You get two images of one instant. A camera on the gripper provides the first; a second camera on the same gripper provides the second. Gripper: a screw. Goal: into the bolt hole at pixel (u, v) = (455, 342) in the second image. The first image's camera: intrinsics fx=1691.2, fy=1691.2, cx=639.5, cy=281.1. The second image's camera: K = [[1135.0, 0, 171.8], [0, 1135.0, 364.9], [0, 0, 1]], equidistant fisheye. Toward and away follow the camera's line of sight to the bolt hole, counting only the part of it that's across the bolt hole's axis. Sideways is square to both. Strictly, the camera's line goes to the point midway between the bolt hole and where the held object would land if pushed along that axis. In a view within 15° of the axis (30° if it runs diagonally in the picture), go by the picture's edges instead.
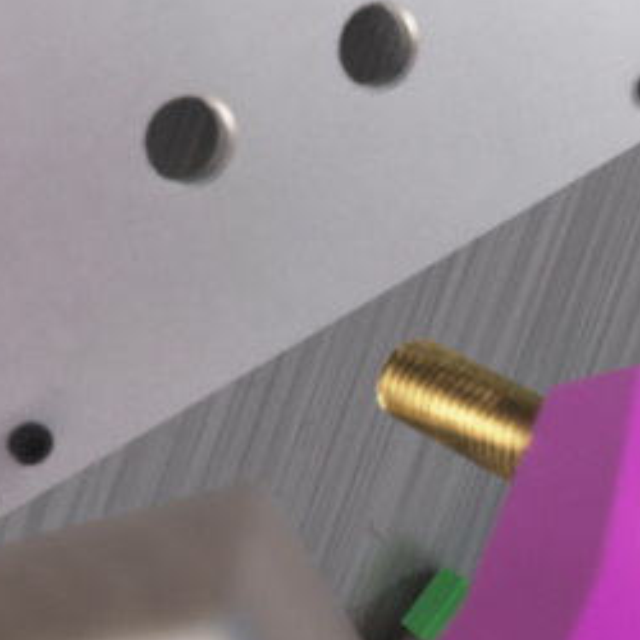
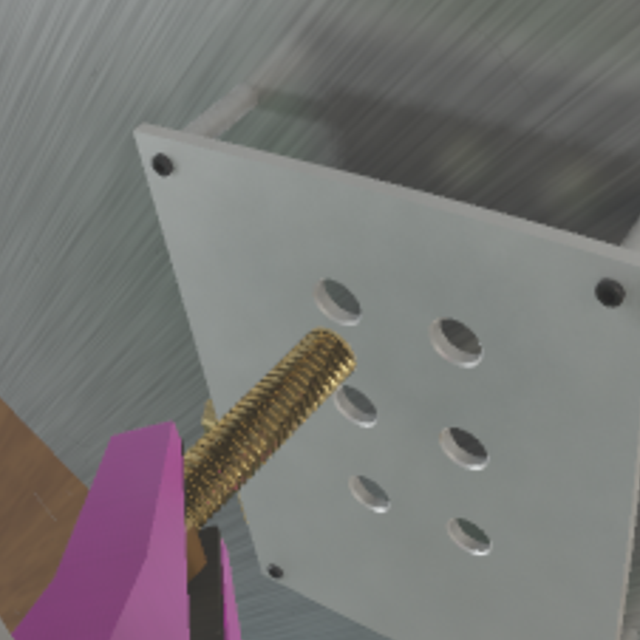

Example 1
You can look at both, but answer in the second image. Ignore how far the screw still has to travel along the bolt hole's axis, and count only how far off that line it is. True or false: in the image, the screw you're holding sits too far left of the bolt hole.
True
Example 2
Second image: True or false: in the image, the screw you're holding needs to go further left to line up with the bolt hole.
False
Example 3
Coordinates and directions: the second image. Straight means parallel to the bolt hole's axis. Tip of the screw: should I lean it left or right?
Left.
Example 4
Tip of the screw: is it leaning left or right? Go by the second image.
Right.
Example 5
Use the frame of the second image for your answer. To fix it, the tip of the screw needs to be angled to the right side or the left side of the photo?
It needs to be angled to the left side.
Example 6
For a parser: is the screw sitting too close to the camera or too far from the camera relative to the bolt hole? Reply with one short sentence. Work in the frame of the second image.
It is too close to the camera.
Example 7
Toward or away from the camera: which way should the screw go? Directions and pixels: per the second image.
Away from the camera
